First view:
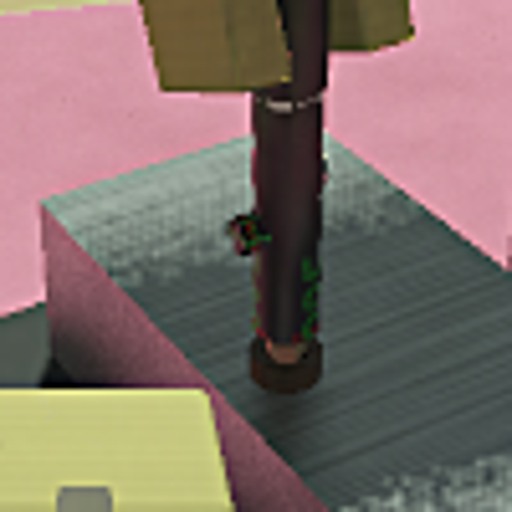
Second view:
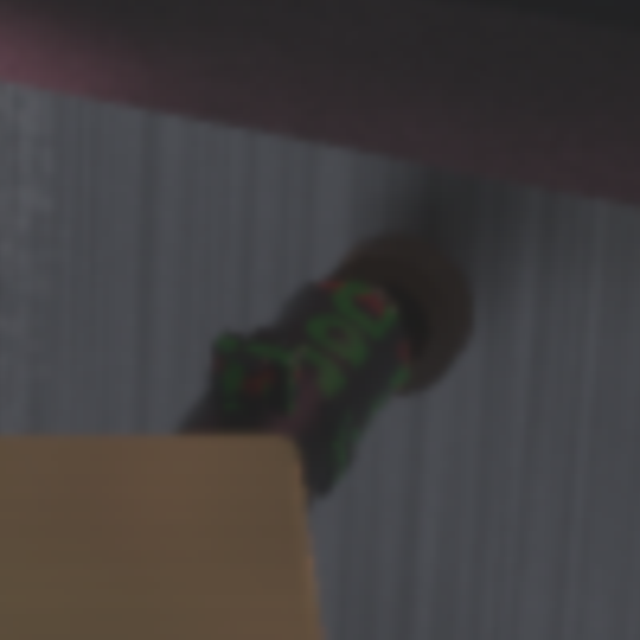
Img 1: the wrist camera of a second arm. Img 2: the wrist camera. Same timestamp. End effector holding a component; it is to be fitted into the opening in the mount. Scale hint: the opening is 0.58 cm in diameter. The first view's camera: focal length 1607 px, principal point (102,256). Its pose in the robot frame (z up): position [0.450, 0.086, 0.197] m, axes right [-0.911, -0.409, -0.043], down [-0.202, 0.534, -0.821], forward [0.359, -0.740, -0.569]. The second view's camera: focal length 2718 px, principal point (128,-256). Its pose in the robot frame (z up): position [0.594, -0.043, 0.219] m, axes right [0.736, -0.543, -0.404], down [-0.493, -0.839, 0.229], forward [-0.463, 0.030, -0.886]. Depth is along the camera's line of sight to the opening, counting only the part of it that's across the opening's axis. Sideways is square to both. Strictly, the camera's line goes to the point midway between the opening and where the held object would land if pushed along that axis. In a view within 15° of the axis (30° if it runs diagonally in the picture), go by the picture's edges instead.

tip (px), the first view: (286,354)
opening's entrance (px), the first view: (285,349)
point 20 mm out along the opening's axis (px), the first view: (289,228)
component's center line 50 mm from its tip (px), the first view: (288,25)
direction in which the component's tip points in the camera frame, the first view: [0.06, 0.81, 0.58]
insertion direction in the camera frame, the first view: [0.04, 0.82, 0.57]
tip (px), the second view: (369,313)
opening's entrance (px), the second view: (386,325)
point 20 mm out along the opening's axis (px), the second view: (280,464)
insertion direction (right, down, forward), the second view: [0.40, -0.23, 0.89]
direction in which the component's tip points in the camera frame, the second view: [0.40, -0.21, 0.89]
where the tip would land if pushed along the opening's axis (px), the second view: (370,312)
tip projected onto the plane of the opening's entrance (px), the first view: (286,355)

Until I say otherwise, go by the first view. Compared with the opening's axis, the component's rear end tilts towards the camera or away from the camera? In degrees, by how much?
towards, 1°

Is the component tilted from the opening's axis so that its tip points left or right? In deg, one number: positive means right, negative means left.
1

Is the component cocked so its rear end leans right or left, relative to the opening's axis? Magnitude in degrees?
left, 1°

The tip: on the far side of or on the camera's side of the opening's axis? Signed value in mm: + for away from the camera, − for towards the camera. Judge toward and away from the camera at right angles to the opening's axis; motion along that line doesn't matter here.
-1.4
